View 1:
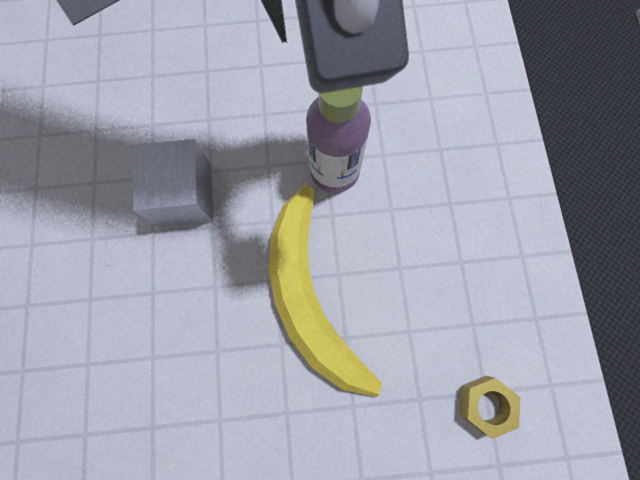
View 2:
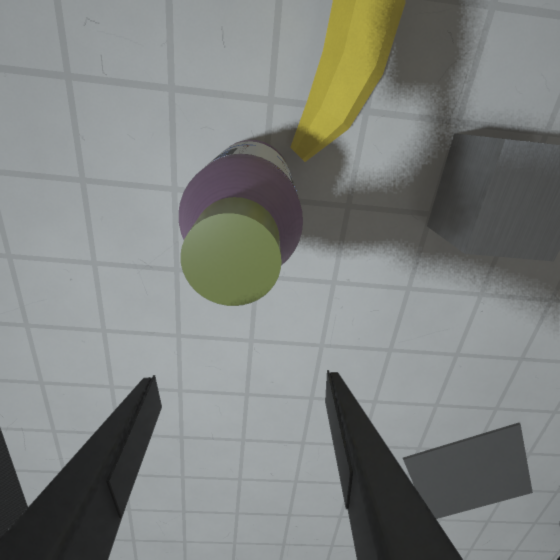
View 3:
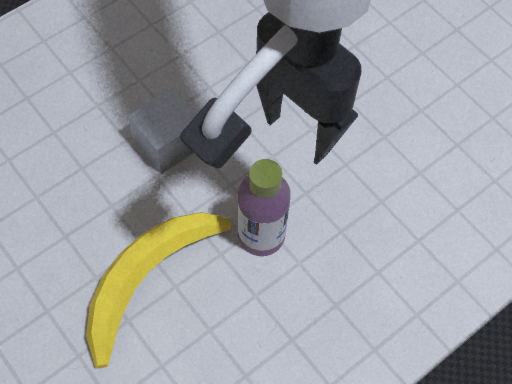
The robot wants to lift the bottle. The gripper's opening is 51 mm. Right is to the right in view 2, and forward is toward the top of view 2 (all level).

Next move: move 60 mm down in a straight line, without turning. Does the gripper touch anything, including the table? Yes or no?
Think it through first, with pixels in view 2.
Path of the gripper's tip: (242, 388) to (251, 295)
Height above the table: 135 mm to 75 mm
Nothing is in the way.
Answer: No
